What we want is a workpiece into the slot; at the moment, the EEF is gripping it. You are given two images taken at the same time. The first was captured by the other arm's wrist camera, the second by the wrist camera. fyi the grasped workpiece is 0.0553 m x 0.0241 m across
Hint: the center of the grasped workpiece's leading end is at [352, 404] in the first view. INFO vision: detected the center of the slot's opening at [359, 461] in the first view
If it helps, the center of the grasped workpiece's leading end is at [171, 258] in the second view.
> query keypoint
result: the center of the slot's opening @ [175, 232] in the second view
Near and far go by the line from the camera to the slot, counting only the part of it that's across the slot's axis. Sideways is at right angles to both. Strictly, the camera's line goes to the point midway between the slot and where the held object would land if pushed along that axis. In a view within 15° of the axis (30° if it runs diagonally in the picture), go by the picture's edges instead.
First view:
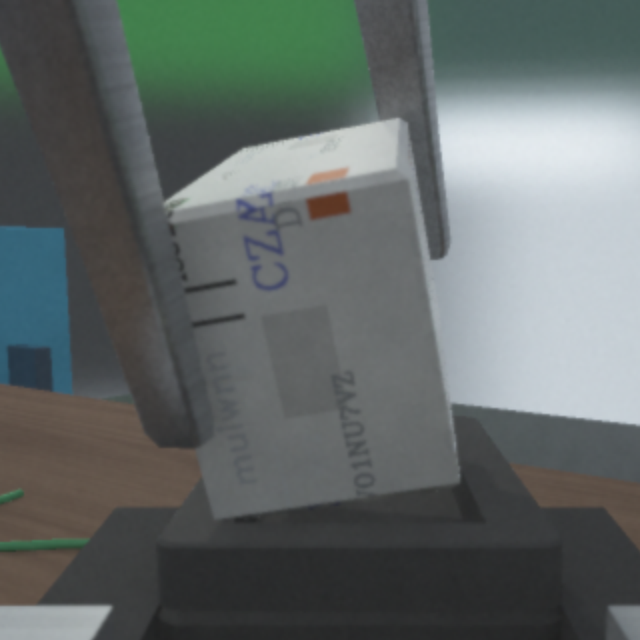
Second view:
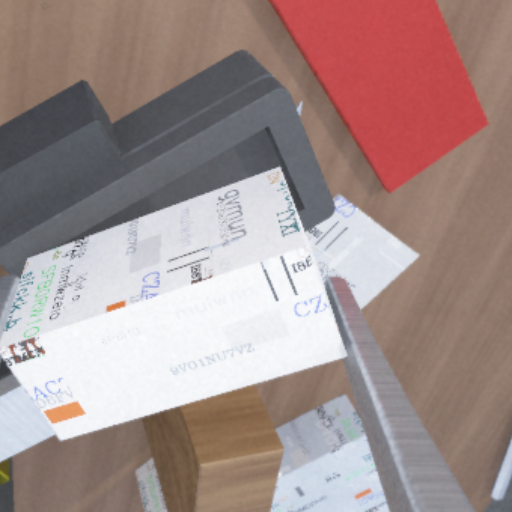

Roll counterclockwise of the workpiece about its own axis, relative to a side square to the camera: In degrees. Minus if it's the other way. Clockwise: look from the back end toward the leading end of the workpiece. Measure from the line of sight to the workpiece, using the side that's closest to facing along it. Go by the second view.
23

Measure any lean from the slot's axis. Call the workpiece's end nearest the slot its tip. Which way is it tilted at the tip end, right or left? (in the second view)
right

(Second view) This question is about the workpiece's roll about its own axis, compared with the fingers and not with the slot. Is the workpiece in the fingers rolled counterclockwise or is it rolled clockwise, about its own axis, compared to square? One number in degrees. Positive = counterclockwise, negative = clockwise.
23

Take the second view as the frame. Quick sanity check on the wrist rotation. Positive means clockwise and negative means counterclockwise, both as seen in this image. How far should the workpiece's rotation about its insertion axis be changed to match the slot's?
-4°

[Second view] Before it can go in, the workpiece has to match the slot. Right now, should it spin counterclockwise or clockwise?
counterclockwise

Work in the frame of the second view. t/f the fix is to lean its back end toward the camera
false

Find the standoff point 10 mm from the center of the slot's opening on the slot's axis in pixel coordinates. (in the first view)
[359, 384]

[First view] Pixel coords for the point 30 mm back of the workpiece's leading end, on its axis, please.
[301, 160]

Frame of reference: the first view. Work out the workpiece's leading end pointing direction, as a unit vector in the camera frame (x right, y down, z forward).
[0.19, 0.92, 0.35]

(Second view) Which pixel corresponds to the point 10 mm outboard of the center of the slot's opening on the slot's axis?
[188, 260]

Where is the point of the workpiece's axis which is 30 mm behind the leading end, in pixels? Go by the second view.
[171, 354]

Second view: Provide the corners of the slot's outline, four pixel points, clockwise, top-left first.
[35, 259], [268, 126], [305, 208], [93, 327]

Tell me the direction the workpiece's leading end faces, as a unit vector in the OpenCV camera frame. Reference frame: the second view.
[0.03, -0.49, 0.87]

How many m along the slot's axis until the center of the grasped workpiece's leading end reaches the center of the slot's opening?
0.0078 m

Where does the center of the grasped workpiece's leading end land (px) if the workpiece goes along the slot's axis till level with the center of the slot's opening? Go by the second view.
[161, 237]

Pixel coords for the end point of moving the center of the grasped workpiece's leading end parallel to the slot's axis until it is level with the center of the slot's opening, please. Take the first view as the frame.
[352, 466]
